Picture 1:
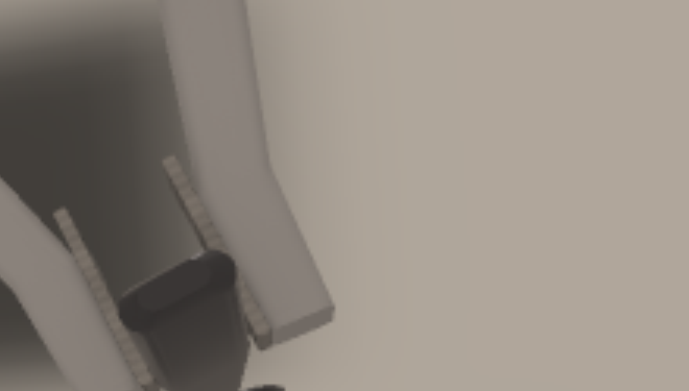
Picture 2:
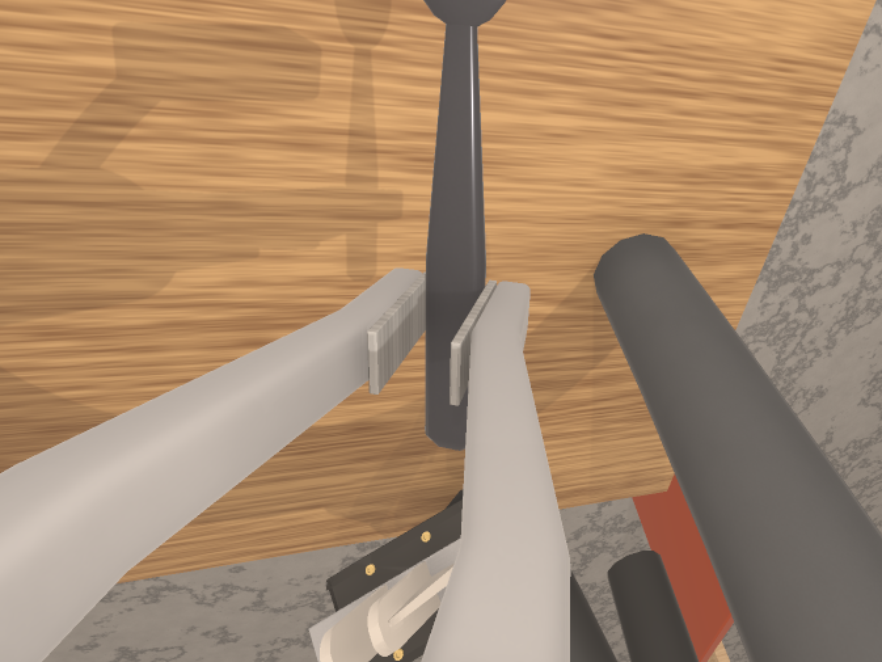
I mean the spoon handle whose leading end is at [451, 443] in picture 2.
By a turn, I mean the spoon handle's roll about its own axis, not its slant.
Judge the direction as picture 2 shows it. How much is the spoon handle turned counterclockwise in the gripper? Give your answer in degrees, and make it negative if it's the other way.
-5
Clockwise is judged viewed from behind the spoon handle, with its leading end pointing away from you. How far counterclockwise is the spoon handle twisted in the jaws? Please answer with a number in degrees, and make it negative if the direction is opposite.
-5
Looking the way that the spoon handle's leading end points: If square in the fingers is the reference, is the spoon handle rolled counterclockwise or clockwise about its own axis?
clockwise
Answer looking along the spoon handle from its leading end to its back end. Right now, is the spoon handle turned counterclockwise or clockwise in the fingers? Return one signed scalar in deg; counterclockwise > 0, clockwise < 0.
5
